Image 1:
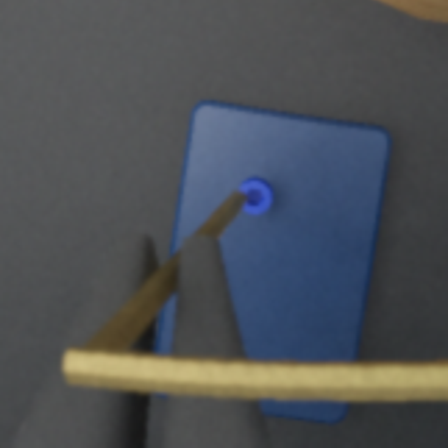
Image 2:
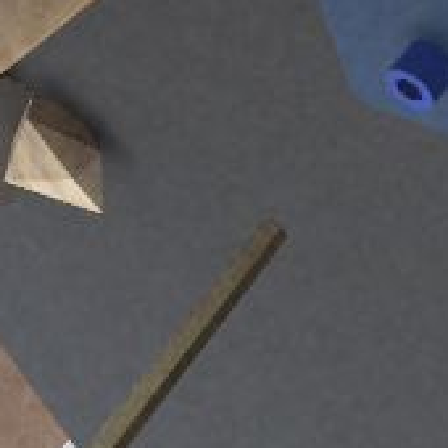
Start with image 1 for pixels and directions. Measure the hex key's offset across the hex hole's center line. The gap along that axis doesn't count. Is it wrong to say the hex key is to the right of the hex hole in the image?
Yes
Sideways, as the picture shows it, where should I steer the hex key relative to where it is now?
Further right
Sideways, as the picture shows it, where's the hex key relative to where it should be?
Too far left
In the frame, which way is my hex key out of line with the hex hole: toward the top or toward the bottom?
top
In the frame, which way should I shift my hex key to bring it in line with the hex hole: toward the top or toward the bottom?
bottom
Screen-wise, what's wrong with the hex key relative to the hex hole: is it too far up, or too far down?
It's too far up on the screen.
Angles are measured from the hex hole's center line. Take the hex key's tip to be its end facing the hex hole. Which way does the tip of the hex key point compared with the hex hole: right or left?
Right
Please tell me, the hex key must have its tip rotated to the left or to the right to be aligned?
To the left.
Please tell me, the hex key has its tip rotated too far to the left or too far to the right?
Too far to the right.
